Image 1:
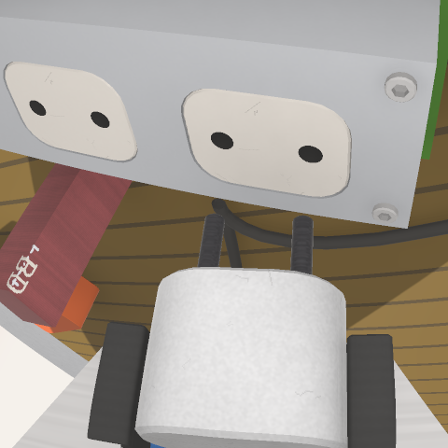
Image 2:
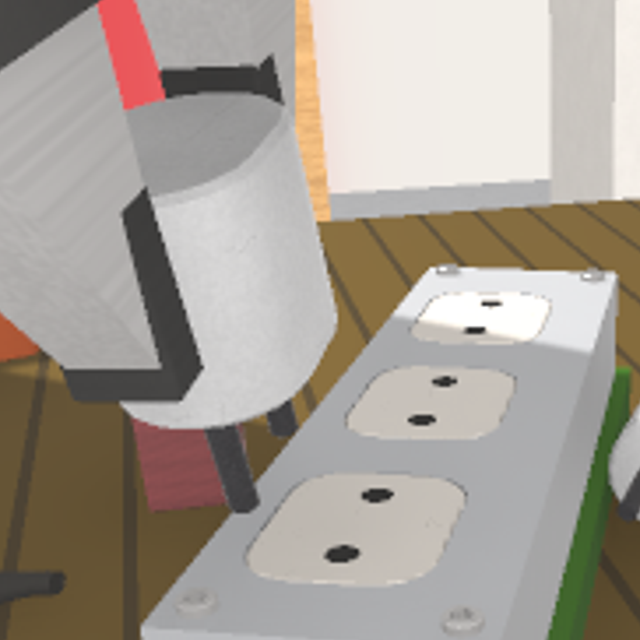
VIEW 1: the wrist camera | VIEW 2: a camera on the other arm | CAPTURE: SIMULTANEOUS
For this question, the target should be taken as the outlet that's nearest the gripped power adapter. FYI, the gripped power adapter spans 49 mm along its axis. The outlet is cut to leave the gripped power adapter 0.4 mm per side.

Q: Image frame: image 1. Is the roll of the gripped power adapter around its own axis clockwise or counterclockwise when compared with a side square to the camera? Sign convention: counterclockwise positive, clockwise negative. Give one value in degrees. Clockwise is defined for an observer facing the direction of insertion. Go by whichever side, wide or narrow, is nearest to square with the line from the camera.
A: 9
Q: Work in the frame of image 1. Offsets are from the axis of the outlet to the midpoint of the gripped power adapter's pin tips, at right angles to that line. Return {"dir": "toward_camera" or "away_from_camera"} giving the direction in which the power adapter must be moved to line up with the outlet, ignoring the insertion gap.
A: {"dir": "toward_camera"}
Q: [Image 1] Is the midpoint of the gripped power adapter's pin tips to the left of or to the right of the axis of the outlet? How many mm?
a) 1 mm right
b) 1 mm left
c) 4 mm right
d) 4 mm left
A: c
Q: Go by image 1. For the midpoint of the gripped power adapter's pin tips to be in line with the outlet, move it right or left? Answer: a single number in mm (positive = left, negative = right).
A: 4
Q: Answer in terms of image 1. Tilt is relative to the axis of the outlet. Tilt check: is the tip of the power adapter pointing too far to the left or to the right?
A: left
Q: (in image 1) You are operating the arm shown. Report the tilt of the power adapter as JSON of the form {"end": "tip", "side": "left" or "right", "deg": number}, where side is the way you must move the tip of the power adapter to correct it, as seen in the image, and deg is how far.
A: {"end": "tip", "side": "right", "deg": 11}
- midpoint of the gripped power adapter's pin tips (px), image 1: (258, 218)
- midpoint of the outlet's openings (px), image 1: (265, 147)
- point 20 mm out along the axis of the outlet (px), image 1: (235, 225)
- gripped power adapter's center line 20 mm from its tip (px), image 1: (251, 303)
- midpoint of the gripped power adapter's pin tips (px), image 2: (266, 467)
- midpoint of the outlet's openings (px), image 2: (360, 523)
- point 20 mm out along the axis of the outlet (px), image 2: (348, 399)
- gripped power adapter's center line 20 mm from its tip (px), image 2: (231, 349)
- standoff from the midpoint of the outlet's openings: 8 mm
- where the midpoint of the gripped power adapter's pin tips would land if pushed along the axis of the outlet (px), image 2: (272, 517)
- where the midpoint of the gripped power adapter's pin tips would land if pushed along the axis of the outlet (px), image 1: (269, 189)
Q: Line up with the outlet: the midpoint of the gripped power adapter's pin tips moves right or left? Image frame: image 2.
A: right
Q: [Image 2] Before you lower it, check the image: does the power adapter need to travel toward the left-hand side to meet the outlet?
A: No
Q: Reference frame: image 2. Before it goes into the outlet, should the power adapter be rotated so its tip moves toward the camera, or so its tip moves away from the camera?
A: It should be rotated so its tip moves toward the camera.
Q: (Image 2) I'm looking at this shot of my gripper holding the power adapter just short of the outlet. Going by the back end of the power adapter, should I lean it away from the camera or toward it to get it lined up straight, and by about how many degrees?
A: Away from the camera, 9°
